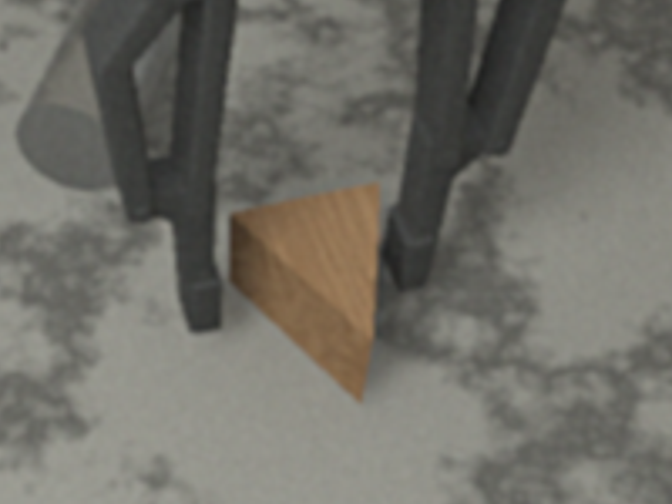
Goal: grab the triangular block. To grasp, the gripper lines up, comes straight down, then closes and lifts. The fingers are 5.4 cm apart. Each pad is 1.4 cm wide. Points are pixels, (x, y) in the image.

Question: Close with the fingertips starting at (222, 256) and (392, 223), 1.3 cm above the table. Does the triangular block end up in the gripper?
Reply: Yes.
